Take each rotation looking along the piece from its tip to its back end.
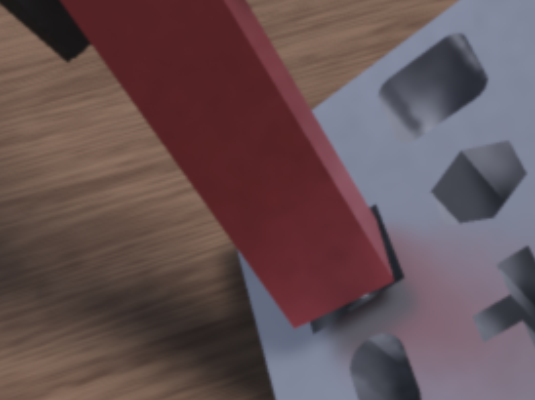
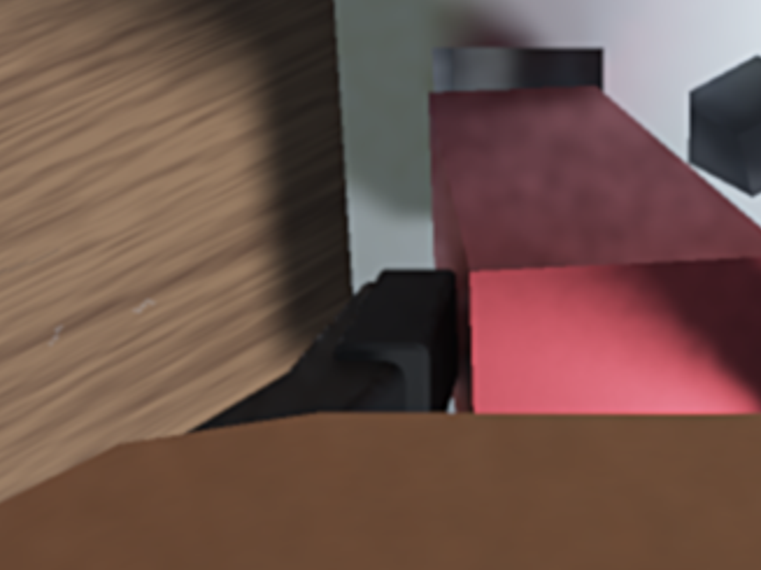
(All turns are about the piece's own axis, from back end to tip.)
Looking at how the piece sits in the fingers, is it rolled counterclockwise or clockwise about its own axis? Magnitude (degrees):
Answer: 1° clockwise
